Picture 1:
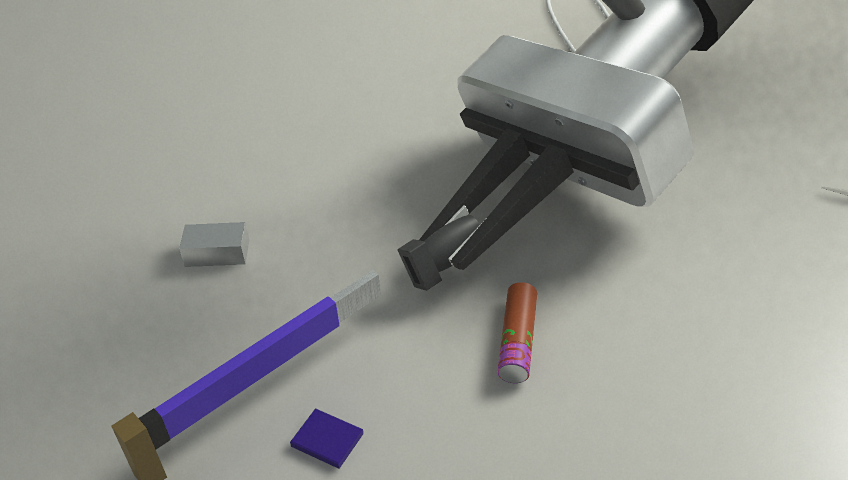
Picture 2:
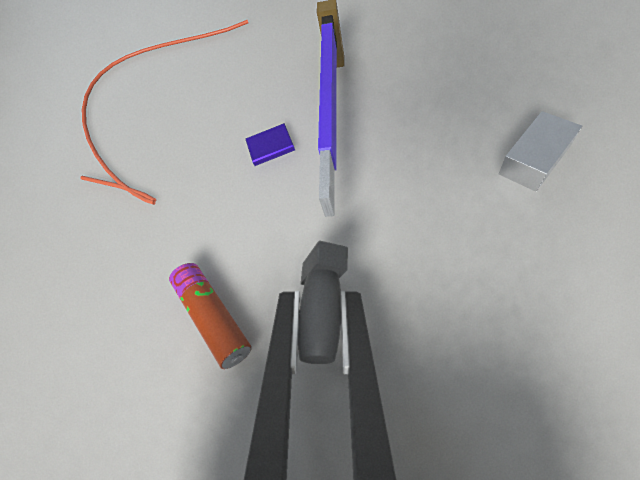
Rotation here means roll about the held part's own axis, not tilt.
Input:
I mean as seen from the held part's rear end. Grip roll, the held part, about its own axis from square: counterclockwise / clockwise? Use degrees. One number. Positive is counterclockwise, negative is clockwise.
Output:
-19
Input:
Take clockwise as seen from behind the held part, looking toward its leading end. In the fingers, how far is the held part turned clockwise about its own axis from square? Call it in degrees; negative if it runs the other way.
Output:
19
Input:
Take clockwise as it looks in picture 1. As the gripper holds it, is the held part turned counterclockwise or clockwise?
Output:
counterclockwise
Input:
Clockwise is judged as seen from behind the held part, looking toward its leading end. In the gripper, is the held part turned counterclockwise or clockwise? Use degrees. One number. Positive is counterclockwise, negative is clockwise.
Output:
-19
